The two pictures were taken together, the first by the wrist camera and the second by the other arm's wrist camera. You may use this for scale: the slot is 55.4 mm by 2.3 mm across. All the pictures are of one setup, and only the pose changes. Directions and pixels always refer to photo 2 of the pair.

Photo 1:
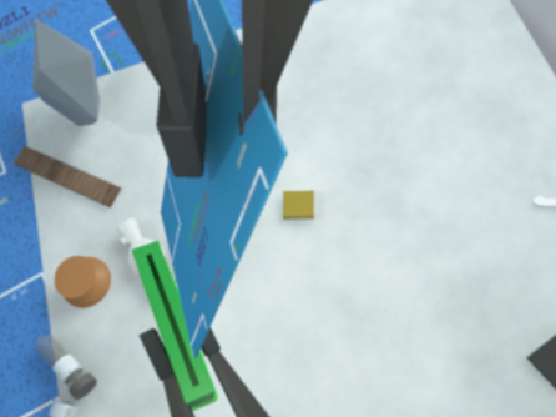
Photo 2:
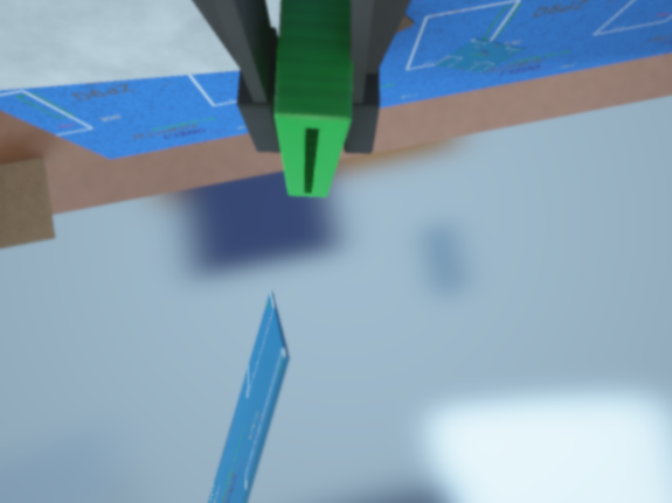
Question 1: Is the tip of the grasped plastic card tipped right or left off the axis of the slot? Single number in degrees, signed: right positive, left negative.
14
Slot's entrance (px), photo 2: (309, 170)
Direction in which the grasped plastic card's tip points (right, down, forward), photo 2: [0.28, -0.96, 0.02]

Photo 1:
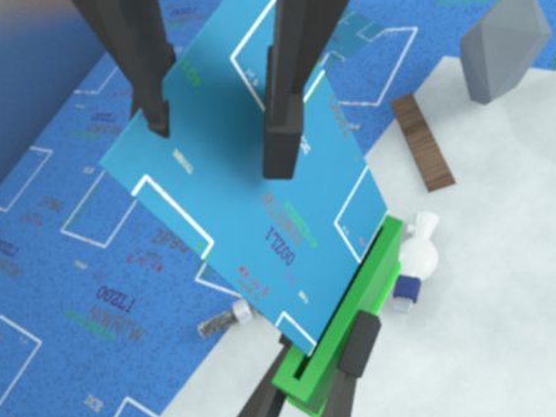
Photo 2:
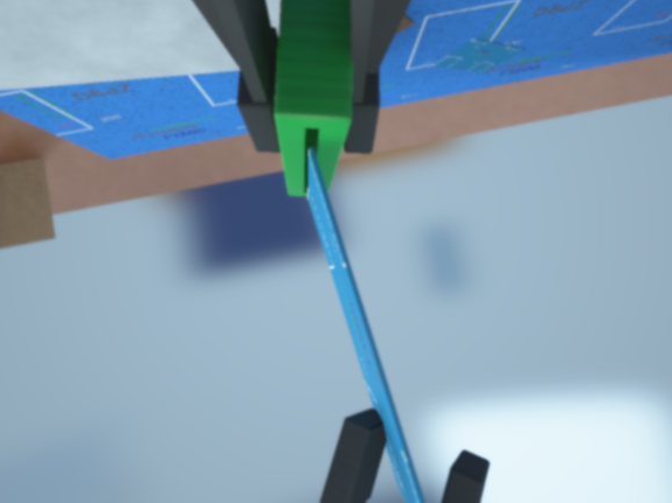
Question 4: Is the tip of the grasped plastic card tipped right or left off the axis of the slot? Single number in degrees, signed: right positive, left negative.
-19
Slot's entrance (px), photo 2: (309, 170)
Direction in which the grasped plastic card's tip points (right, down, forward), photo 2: [-0.30, -0.95, 0.08]

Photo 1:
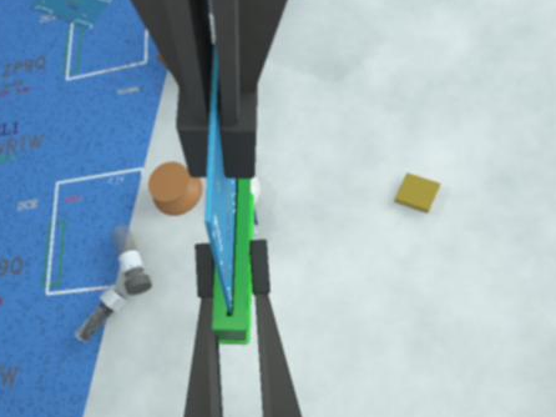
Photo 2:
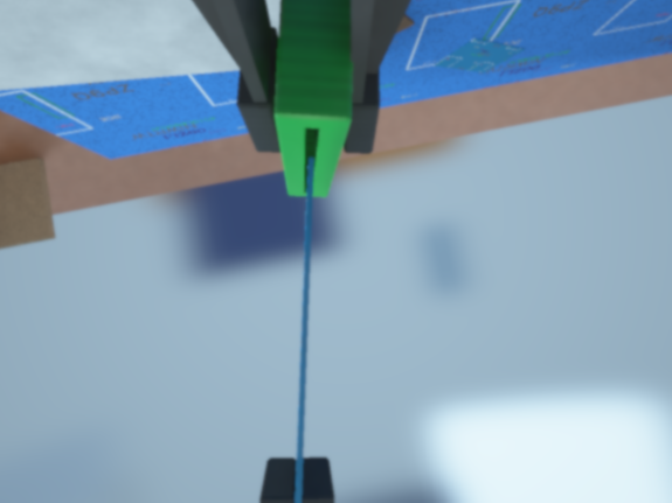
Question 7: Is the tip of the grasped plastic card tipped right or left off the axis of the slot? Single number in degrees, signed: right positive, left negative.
0
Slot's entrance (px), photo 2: (309, 170)
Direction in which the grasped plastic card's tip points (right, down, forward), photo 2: [0.03, -0.99, 0.13]

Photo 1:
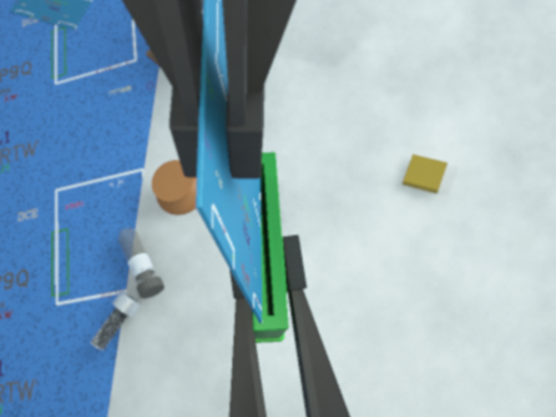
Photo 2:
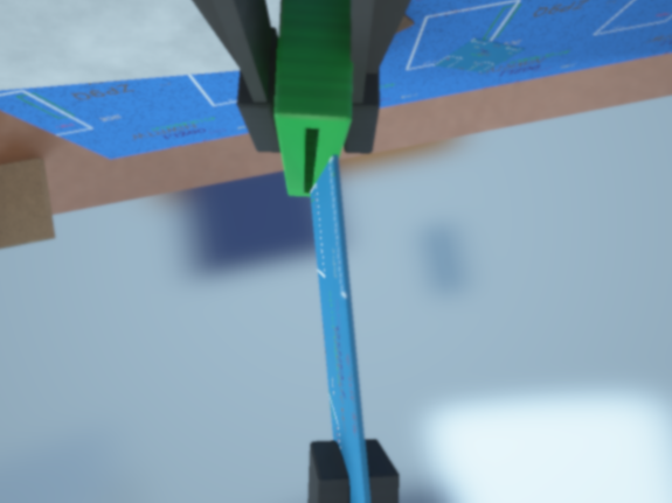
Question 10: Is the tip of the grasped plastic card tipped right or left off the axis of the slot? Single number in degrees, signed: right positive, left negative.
-7
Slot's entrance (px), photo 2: (309, 170)
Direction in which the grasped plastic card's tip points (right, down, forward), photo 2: [-0.09, -1.00, 0.02]
